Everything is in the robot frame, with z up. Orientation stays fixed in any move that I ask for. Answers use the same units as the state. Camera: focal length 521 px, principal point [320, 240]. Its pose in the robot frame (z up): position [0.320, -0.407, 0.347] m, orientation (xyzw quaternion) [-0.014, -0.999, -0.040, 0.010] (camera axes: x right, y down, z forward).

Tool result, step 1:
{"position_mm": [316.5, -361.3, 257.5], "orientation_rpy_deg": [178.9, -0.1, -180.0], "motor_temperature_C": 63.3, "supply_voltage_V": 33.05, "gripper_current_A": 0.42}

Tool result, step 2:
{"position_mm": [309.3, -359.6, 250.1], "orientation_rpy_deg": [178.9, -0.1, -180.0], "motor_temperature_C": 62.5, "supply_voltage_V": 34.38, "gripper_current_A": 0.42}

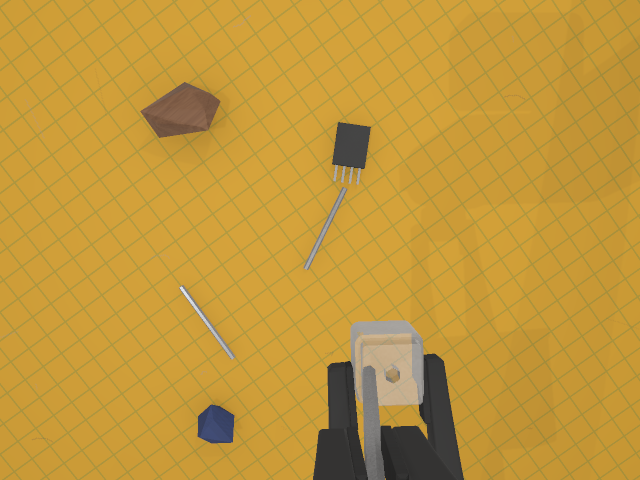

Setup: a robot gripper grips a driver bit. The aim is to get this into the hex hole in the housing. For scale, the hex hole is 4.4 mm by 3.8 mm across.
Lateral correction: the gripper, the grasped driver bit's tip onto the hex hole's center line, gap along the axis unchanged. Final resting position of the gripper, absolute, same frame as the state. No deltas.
[302.7, -358.0, 250.1]

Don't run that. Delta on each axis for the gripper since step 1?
[-7.2, 1.7, -7.4]

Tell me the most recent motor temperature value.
62.5 C

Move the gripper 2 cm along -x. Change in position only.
[-20.0, 0.0, 0.0]
